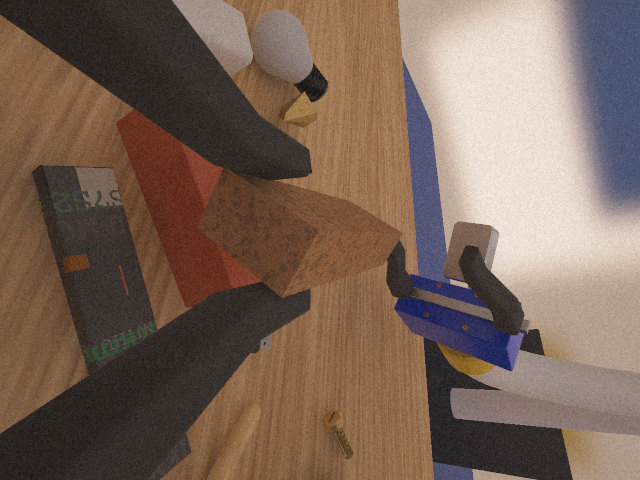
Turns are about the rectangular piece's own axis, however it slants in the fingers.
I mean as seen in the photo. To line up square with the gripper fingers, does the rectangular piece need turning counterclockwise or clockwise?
counterclockwise
